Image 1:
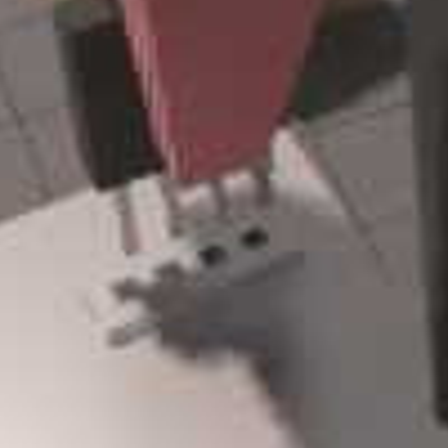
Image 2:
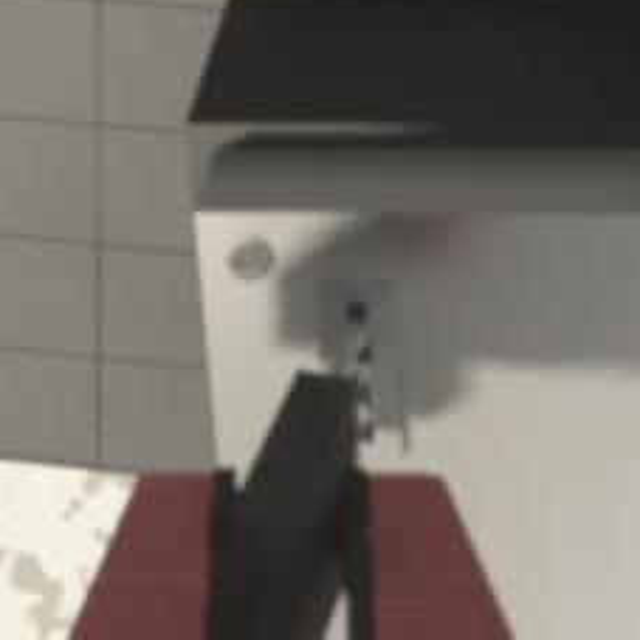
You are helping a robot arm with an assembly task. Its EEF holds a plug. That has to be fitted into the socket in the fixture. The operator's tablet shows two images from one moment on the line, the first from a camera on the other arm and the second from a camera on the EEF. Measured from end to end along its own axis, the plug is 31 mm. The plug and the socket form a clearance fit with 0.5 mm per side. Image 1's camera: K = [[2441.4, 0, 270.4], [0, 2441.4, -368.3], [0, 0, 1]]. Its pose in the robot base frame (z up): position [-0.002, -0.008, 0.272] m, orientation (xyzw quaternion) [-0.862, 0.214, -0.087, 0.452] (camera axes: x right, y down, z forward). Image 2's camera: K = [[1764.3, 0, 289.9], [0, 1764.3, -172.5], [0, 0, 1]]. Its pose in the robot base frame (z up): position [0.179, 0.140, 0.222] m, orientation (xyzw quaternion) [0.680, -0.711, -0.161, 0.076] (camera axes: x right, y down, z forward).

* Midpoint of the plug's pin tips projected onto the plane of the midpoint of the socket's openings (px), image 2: (359, 365)
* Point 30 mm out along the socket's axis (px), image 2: (334, 579)
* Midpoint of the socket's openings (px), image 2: (359, 374)
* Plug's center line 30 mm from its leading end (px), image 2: (268, 603)
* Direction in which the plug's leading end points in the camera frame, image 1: [0.12, 0.90, 0.43]
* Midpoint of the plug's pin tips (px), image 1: (199, 226)
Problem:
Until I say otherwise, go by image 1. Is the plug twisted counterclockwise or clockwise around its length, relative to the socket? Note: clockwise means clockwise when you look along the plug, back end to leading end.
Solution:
Clockwise
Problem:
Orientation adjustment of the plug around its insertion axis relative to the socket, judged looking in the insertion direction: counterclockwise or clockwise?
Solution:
counterclockwise
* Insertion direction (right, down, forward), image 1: [0.04, 0.82, 0.58]
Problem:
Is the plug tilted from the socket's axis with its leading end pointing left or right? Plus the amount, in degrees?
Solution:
Right, 4°
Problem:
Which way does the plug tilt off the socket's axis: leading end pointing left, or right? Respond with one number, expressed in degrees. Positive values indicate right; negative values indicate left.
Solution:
4
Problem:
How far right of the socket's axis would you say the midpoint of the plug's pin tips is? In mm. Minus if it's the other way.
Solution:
1.2
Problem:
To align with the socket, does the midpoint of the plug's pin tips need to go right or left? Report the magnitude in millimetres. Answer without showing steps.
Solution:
Left, 1.2 mm
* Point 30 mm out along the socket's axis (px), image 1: (172, 63)
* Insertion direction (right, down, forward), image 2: [0.11, -0.33, 0.94]
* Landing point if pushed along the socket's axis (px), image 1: (201, 258)
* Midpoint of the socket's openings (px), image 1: (191, 261)
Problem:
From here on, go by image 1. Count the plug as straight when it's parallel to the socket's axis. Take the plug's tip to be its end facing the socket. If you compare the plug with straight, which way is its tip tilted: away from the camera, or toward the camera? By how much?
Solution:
Toward the camera, 10 degrees
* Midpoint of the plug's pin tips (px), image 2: (356, 395)
